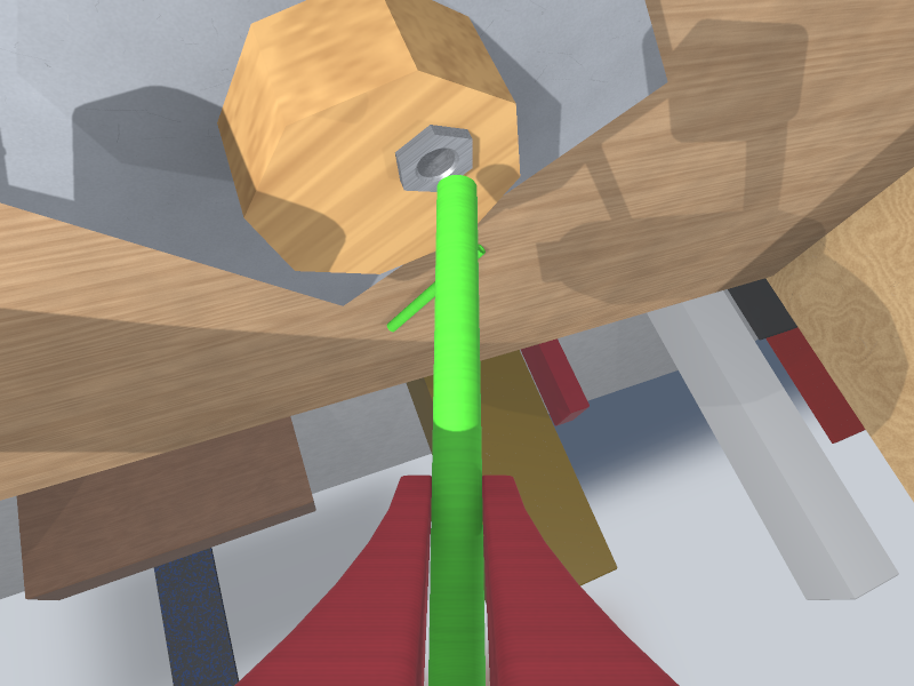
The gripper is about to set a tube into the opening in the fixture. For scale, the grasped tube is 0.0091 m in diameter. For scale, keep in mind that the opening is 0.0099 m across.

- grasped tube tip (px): (457, 188)
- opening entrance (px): (437, 165)
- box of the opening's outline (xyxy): [418, 150, 456, 179]
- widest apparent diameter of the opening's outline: 40 px
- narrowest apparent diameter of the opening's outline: 25 px
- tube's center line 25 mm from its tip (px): (457, 286)
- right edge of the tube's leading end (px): (476, 184)
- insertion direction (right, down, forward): [-0.36, -0.87, 0.34]
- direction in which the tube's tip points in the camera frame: [0.00, -0.92, 0.39]
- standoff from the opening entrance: 13.5 mm
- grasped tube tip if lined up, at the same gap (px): (456, 208)
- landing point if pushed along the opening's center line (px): (436, 143)
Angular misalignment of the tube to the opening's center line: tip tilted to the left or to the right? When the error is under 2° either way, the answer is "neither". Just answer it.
right
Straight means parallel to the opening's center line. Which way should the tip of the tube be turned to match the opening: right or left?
Left
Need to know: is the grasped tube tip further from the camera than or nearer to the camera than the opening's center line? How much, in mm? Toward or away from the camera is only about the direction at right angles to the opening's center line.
7.4 mm nearer
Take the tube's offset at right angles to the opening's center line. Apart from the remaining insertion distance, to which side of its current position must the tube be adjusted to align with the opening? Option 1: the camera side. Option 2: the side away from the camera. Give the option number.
2
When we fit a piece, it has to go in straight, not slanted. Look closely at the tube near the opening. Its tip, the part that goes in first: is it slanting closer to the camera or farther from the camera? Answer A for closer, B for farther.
B
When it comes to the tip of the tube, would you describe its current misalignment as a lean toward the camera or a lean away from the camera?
Away
